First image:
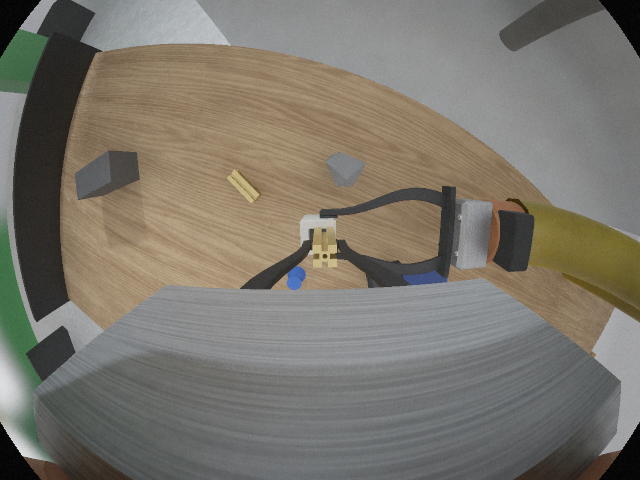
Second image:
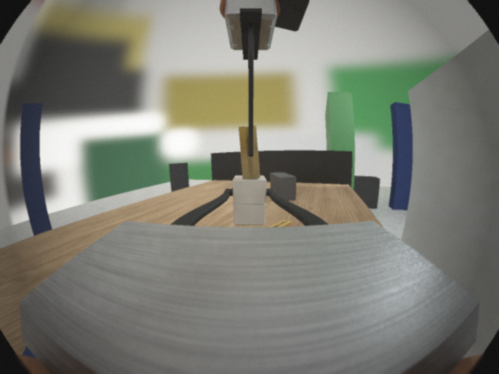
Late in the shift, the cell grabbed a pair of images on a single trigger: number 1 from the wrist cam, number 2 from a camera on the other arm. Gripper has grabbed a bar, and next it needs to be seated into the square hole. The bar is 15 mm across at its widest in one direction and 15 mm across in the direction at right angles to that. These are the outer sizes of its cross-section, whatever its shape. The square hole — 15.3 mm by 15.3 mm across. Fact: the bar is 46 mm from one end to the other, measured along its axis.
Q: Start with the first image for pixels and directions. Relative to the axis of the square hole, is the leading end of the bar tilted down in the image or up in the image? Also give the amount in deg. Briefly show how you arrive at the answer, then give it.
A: Leading end at [324, 235]
30 mm back along its center line: [324, 248]
If it were straight, that would be at [324, 244]
The difference has a component of 3.4 px down in the image
At about 1.42 px/mm, that's 3.4 / 1.42 = 2.4 mm
Its tail end leans asin(2.4 / 30) = 5° that way, so its leading end points up in the image
So: 5° up

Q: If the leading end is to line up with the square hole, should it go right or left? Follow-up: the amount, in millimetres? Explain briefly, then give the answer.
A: Leading end at [324, 235], square hole at [318, 237]
Gap along the axis ≈ 0.8 mm
Pushed straight in, it lands at [324, 235]
Its miss has a component of 5.9 px right
Scale that way ≈ 1.23 px/mm
Offset = 5.9 / 1.23 = 4.8 mm
So: 4.8 mm left

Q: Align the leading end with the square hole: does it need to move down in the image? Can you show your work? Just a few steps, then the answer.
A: Leading end at [324, 235], square hole at [318, 237]
Gap along the axis ≈ 0.8 mm
Pushed straight in, it lands at [324, 235]
Its miss has a component of 2.3 px up in the image
Scale that way ≈ 1.2 px/mm
Offset = 2.3 / 1.2 = 1.9 mm
So: Yes
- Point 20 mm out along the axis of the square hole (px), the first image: [317, 243]
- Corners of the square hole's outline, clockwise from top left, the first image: [308, 228], [327, 228], [327, 246], [309, 247]
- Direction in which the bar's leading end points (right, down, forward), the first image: [0.01, -0.30, 0.95]
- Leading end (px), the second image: [251, 177]
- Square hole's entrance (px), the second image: [249, 177]
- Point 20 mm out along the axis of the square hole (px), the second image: [249, 156]
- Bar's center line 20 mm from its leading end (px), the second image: [249, 155]
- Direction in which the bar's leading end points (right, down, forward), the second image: [0.08, 0.98, 0.19]
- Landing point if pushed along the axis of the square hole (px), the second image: [251, 178]
